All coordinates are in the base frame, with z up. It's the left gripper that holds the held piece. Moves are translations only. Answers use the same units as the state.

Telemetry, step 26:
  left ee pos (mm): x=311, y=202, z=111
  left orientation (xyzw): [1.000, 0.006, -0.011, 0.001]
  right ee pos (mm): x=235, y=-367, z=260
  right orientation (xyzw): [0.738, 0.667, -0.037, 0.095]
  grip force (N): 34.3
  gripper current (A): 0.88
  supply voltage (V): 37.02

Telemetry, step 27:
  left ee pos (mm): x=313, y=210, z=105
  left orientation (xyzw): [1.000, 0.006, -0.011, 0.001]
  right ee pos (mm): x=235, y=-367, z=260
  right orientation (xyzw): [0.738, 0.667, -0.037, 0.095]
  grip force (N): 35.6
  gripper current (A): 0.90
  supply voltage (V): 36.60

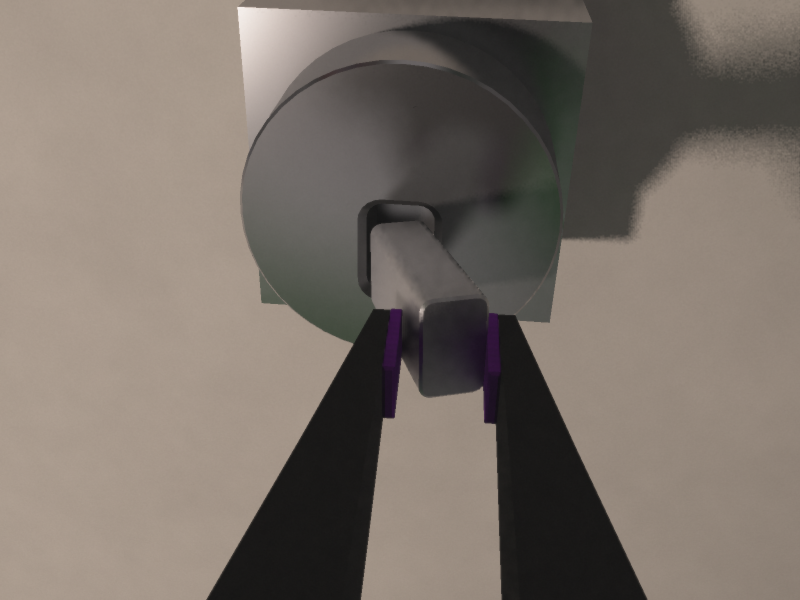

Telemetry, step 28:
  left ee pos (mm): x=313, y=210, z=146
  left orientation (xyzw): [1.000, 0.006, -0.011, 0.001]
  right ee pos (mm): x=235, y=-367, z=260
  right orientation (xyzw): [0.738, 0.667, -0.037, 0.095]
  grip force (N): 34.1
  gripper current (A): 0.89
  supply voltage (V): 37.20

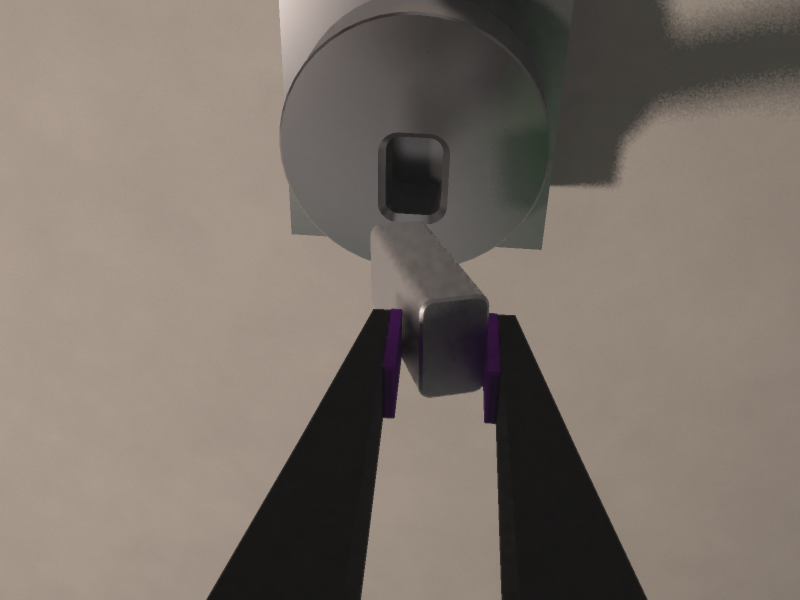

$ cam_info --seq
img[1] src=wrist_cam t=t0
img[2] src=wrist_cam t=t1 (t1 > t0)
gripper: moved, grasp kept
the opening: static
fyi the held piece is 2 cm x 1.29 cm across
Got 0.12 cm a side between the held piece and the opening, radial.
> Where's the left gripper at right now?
x=313, y=210, z=146
